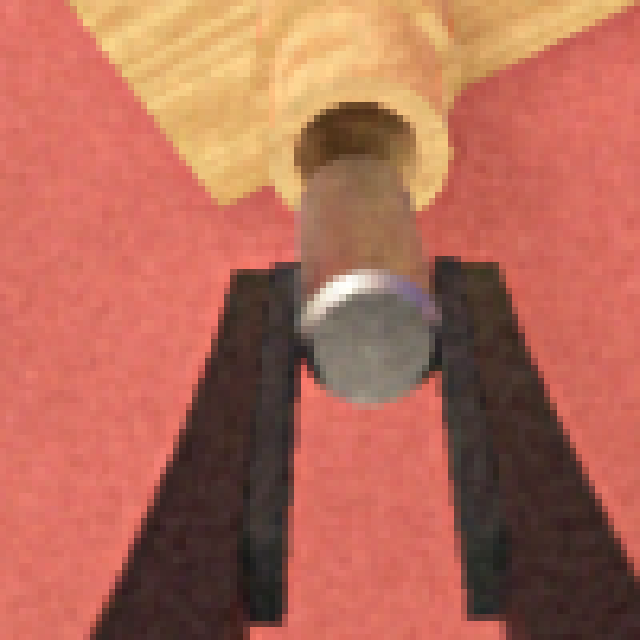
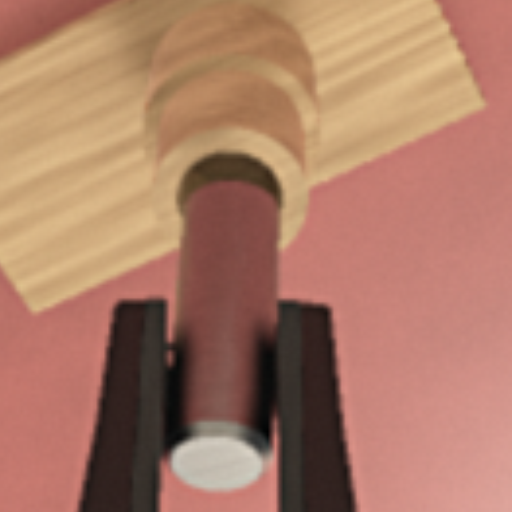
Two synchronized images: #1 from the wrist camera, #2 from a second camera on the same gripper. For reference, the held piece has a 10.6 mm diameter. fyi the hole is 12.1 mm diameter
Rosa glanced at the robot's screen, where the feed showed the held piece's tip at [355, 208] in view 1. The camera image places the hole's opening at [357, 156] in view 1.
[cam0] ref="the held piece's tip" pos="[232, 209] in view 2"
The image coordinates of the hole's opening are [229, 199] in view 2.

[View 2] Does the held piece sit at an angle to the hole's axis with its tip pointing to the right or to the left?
right
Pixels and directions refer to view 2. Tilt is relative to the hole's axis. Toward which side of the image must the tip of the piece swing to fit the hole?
Left
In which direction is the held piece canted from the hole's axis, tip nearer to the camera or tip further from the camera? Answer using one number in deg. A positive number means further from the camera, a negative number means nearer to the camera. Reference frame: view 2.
-16.8
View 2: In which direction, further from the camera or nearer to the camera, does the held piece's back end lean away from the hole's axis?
further
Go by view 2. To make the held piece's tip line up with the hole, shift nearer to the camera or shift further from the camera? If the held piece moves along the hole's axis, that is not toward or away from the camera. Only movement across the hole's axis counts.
further
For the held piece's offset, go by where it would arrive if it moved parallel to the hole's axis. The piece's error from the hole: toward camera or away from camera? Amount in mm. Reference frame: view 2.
Toward camera, 2 mm.
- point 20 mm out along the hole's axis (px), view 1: [360, 281]
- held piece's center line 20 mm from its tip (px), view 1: [364, 282]
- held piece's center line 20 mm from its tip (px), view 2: [223, 353]
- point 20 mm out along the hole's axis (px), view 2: [227, 293]
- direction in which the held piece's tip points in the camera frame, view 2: [0.03, -0.72, 0.69]
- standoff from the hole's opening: 6 mm
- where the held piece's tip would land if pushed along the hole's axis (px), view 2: [232, 183]
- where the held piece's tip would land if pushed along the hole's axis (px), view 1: [354, 173]
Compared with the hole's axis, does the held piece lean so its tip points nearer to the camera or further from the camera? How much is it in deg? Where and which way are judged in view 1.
further, 16.8°
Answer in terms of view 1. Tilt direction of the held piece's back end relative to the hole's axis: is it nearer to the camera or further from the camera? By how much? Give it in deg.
nearer, 16.8°
